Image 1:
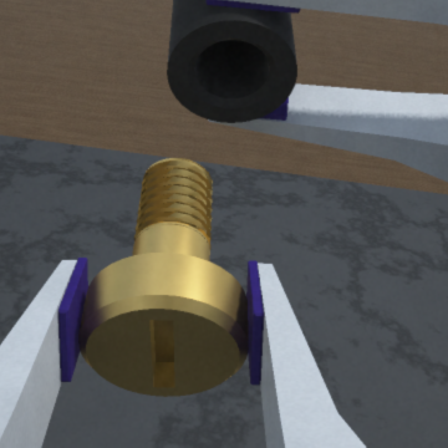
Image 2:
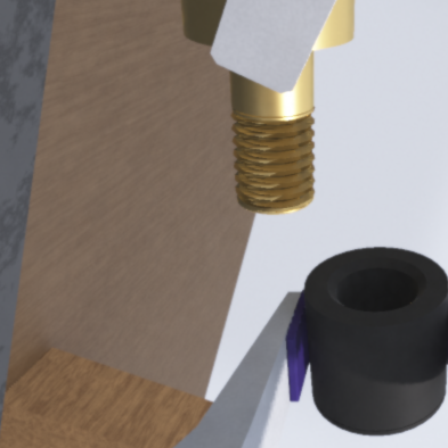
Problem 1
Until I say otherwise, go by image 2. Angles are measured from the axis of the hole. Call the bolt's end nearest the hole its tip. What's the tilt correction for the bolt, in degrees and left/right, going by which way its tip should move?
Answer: 3° right
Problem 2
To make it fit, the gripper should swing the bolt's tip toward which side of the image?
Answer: Right
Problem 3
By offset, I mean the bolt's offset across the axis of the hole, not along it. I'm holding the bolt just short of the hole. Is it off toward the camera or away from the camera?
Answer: It's off away from the camera.
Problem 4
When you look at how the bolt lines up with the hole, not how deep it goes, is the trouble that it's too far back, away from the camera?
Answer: Yes
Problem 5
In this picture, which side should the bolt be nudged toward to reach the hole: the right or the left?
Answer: It should be nudged toward the right.
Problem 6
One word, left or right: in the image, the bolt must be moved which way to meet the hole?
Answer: right
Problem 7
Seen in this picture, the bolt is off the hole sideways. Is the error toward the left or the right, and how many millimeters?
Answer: Toward the left, 24 mm
